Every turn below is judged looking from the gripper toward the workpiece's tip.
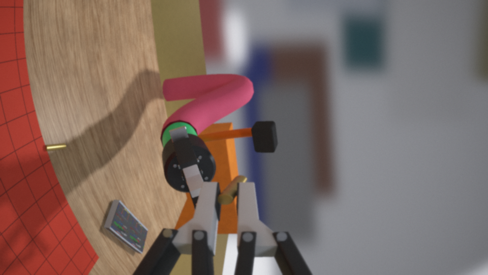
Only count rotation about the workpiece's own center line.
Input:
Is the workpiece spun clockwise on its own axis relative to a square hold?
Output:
no
